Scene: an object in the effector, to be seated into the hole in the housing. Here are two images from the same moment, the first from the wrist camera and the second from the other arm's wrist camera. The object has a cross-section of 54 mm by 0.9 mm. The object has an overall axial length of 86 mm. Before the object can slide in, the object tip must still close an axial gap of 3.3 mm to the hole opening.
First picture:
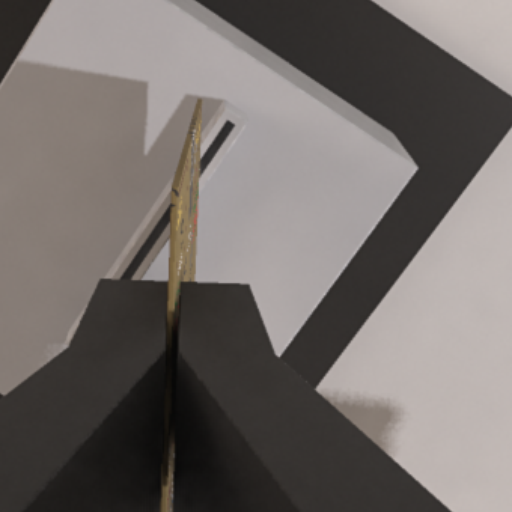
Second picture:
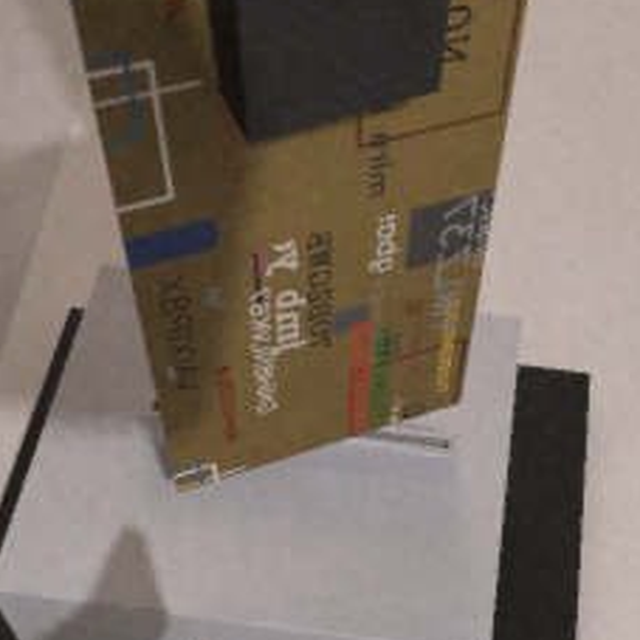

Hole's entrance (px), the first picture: (153, 236)
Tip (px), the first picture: (194, 236)
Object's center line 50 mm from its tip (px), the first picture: (181, 310)
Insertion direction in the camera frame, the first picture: [0.05, -0.29, 0.96]
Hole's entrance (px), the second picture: (300, 425)
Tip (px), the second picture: (323, 445)
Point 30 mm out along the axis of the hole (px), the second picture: (293, 305)
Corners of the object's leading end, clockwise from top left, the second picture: (184, 486), (451, 402), (453, 406), (185, 490)
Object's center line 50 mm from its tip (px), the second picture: (321, 209)
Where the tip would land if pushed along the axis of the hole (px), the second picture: (323, 456)
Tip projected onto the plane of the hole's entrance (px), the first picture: (194, 232)
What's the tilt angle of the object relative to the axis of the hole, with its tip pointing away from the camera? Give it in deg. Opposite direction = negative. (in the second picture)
-2
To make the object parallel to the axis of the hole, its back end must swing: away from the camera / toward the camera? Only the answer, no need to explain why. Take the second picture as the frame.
Toward
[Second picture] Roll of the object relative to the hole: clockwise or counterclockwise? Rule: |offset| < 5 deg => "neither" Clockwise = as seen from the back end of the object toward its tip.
Counterclockwise
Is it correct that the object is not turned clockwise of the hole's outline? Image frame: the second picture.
Yes
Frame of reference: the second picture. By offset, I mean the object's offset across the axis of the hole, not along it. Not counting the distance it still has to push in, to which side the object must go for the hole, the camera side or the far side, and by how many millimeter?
To the far side, 7.2 mm.
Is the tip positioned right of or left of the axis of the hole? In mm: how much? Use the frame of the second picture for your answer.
Right, 3.9 mm
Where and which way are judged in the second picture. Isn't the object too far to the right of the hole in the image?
Yes
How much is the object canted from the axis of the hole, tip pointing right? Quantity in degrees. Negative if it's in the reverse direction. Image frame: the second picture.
-1
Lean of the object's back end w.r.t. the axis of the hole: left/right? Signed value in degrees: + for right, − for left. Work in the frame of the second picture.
1
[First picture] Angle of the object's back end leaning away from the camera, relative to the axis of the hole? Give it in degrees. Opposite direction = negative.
-1
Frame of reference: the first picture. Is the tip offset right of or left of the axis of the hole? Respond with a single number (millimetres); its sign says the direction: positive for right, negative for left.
8.0
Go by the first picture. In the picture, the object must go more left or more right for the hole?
More left
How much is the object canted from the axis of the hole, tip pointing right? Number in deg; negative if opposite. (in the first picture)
2
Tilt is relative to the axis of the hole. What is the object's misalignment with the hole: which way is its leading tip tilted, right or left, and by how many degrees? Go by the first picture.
Right, 2 degrees
